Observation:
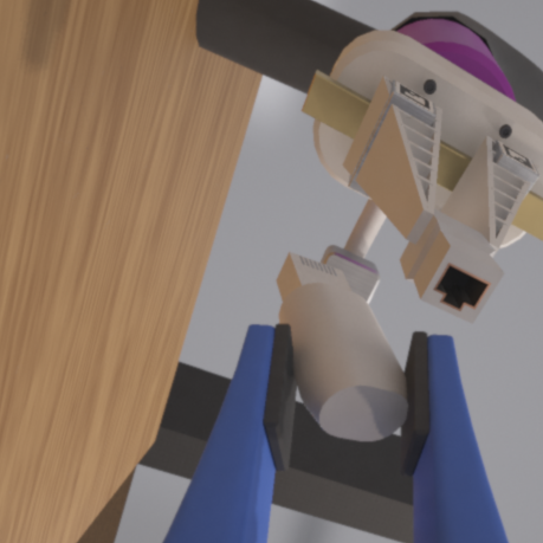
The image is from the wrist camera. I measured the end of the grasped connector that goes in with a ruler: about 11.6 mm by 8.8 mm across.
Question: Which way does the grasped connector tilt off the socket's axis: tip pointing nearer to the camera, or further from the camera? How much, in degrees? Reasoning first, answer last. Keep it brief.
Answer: Tip at (309, 274)
30 mm back along its center line: (346, 367)
If it were straight, that would be at (300, 340)
The difference has a component of 42.1 px further from the camera
At about 5.81 px/mm, that's 42.1 / 5.81 = 7.2 mm
Its rear end leans asin(7.2 / 30) = 14° that way, so its tip points nearer to the camera
Final answer: nearer, 14 deg

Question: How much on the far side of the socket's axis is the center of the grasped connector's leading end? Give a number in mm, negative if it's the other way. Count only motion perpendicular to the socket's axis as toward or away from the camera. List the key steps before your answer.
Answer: Tip at (309, 274), socket at (462, 286)
Gap along the axis ≈ 31.3 mm
Pushed straight in, it lands at (314, 232)
Its miss has a component of 93.0 px nearer to the camera
Scale that way ≈ 3.78 px/mm
Offset = 93.0 / 3.78 = 24.6 mm
Final answer: -24.6

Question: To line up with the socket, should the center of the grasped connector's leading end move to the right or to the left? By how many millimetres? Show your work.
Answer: Tip at (309, 274), socket at (462, 286)
Gap along the axis ≈ 31.3 mm
Pushed straight in, it lands at (314, 232)
Its miss has a component of 128.2 px to the left
Scale that way ≈ 3.9 px/mm
Offset = 128.2 / 3.9 = 32.9 mm
Final answer: right, 32.9 mm

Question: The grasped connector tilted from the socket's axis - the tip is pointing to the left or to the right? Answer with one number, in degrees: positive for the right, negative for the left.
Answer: -10
